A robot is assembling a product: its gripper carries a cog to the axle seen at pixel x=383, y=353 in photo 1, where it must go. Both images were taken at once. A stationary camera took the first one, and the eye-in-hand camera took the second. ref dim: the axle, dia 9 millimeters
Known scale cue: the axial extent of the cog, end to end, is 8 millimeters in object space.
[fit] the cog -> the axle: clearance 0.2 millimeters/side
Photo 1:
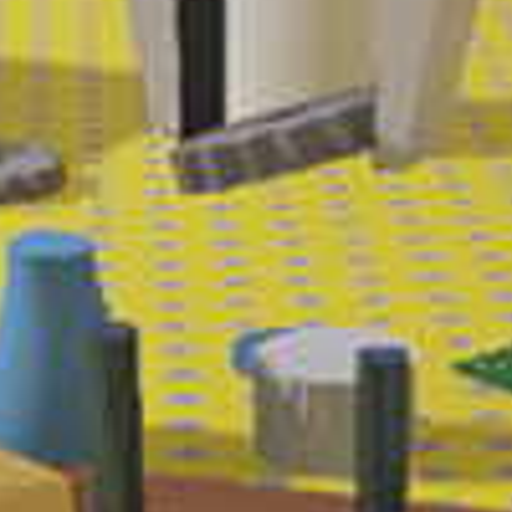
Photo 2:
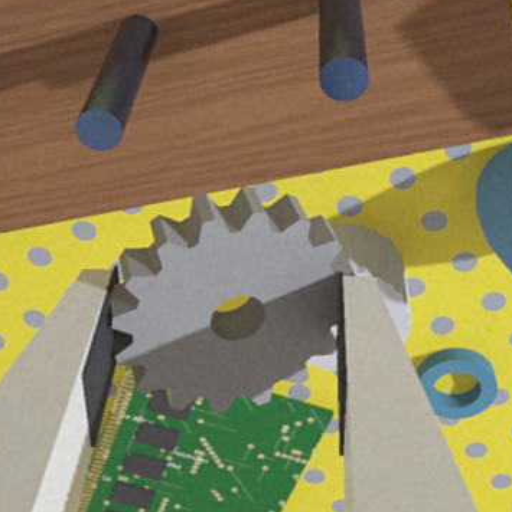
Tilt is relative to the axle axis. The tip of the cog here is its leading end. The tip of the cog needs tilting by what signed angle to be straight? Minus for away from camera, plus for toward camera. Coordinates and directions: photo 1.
-9°
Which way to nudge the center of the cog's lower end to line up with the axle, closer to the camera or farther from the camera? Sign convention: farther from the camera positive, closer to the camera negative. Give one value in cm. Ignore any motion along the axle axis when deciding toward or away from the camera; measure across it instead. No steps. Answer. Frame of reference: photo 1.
-2.7
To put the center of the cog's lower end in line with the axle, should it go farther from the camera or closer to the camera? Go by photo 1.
Closer
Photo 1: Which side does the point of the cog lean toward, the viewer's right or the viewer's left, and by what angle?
The viewer's right, 16°
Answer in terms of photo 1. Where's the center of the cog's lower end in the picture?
x=296, y=160
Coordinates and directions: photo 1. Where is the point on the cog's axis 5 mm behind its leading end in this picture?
x=288, y=132
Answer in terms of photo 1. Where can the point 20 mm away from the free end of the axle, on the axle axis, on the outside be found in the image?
x=385, y=236
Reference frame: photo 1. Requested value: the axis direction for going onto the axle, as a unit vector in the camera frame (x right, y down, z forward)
[0.00, 0.91, 0.42]
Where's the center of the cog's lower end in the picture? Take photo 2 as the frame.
x=227, y=289
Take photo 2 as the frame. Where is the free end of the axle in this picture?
x=98, y=130
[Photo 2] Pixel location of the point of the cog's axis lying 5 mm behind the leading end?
x=234, y=308
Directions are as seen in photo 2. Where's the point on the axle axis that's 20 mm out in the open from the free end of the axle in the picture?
x=74, y=189
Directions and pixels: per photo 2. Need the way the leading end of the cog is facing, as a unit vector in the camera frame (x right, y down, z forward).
[-0.26, -0.45, 0.85]
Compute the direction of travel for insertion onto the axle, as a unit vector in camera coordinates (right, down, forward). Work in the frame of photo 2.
[0.05, -0.47, 0.88]
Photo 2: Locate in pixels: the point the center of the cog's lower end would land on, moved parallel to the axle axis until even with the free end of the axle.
x=238, y=206
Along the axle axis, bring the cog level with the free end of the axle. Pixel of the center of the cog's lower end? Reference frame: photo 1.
x=296, y=301
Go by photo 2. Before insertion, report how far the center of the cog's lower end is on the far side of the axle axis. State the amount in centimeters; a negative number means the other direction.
0.9
